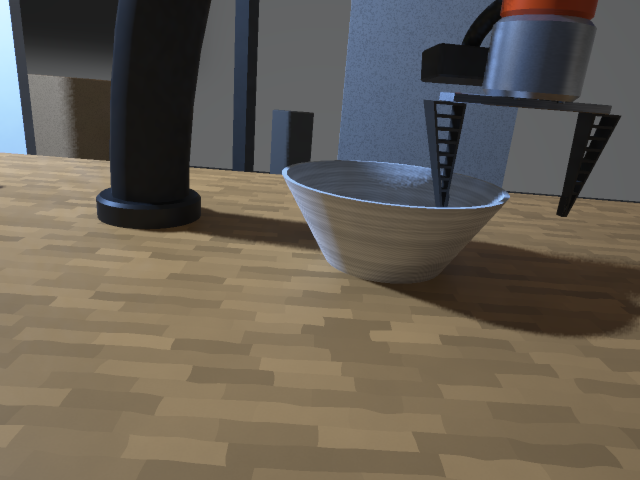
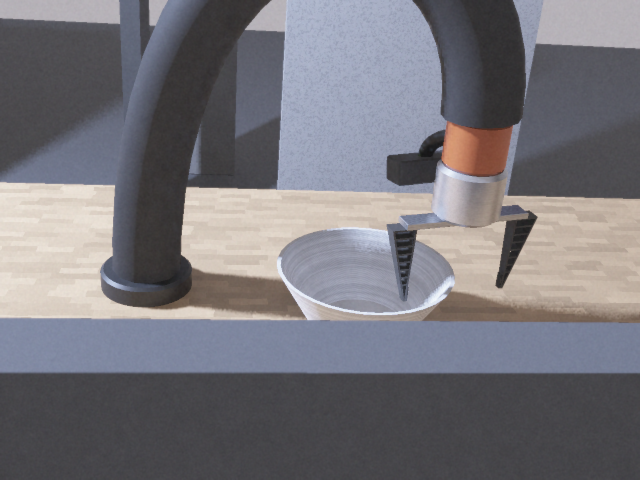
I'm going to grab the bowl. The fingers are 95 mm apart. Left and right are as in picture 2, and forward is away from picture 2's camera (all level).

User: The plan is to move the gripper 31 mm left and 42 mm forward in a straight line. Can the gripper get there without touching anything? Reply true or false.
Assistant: true
